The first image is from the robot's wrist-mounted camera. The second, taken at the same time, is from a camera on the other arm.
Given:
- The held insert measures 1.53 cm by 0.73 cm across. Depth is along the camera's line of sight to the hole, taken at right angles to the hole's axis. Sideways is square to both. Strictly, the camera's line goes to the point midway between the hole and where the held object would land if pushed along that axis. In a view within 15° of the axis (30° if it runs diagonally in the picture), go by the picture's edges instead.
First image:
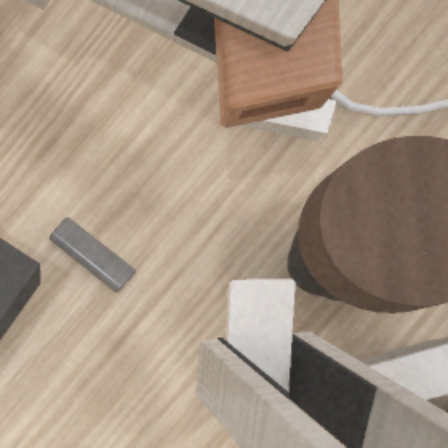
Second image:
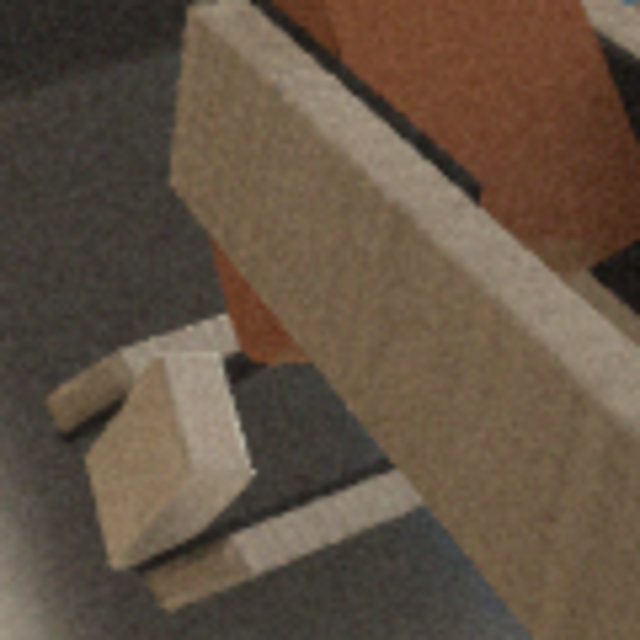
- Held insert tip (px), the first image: (260, 280)
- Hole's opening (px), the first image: (273, 109)
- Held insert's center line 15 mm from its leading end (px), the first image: (257, 333)
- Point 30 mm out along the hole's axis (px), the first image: (278, 216)
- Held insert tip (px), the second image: (205, 412)
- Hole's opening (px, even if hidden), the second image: (311, 234)
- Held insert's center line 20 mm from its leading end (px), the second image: (162, 464)
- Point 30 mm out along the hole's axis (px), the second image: (205, 323)
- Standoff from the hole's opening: 47.6 mm
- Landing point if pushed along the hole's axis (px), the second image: (377, 291)
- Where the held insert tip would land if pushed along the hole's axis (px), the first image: (251, 109)
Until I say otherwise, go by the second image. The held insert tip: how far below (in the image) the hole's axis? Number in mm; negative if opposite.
5.8
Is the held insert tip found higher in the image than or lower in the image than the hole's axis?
Lower
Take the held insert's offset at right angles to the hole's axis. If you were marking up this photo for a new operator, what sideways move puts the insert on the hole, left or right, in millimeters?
Left, 4.5 mm
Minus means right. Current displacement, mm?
-4.5 mm
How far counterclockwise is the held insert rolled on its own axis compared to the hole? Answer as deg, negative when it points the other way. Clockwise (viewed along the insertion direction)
0
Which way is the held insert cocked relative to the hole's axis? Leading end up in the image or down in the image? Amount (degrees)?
6° up
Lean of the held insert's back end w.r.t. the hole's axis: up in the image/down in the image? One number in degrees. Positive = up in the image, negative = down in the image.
-6
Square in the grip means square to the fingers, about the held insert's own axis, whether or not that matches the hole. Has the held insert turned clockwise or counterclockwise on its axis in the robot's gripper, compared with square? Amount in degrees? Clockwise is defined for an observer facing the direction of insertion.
19° counterclockwise
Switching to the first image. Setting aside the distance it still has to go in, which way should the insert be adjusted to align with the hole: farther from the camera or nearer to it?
Farther
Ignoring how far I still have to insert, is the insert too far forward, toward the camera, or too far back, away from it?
It's too far forward.
